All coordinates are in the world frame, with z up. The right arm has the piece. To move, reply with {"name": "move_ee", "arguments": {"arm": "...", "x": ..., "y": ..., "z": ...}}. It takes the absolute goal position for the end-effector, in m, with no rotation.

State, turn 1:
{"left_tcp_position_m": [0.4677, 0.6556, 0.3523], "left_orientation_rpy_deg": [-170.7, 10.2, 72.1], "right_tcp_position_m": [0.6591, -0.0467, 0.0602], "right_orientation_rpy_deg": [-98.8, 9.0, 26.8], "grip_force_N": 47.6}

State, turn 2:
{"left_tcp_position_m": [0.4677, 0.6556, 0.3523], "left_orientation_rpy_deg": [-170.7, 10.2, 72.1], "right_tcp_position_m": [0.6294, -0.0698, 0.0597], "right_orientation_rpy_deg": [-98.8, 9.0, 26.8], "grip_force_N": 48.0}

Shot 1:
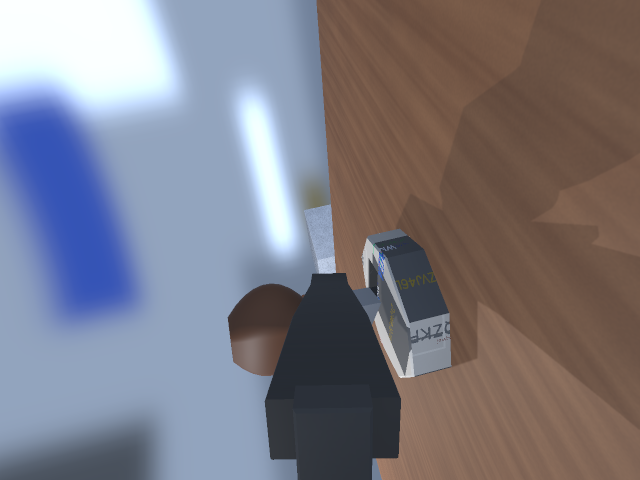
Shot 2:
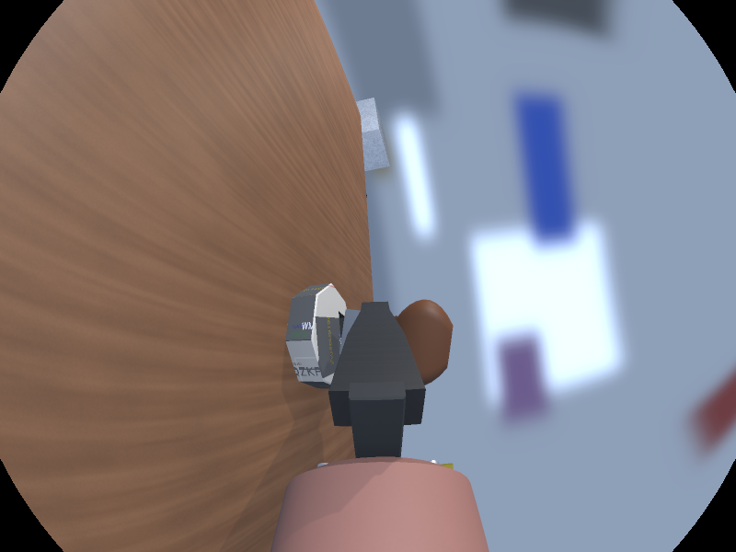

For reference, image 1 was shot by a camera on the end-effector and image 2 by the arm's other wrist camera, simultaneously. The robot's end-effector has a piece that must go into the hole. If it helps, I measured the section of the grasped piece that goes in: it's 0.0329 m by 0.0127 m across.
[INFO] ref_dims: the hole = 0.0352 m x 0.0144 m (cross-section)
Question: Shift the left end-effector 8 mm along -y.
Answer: {"name": "move_ee", "arguments": {"arm": "left", "x": 0.4677, "y": 0.6476, "z": 0.3523}}
